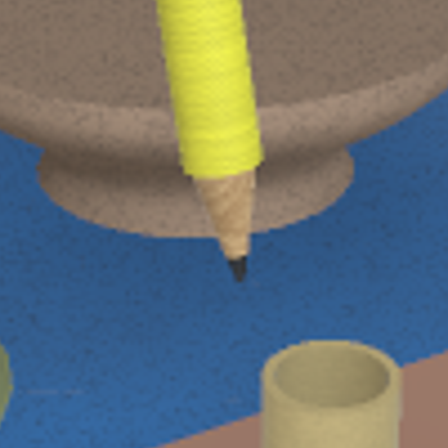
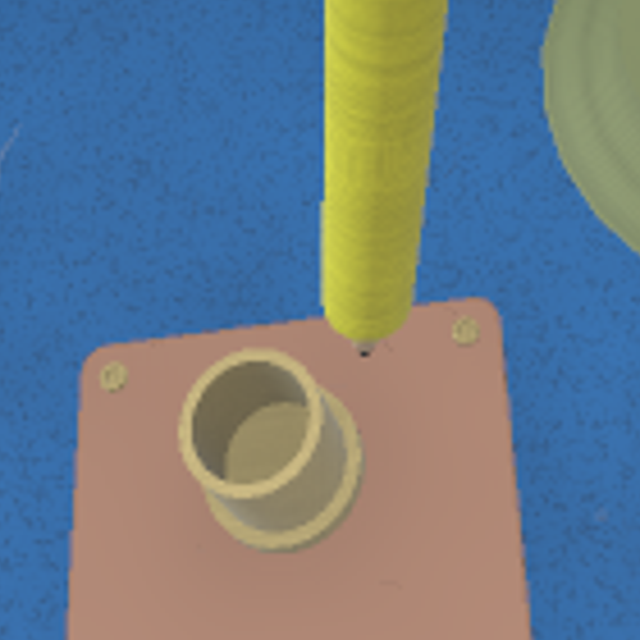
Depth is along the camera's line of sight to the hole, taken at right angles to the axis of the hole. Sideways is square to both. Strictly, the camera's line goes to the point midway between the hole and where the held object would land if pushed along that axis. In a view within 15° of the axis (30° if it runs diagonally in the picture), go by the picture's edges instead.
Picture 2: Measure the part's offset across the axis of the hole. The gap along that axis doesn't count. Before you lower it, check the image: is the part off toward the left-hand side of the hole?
No

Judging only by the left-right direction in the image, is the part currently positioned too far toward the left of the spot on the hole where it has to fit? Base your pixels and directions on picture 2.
No

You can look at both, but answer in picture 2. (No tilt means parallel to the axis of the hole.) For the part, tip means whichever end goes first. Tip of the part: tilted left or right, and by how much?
Left by 10°

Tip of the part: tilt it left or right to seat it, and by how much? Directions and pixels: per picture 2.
Right by 10°
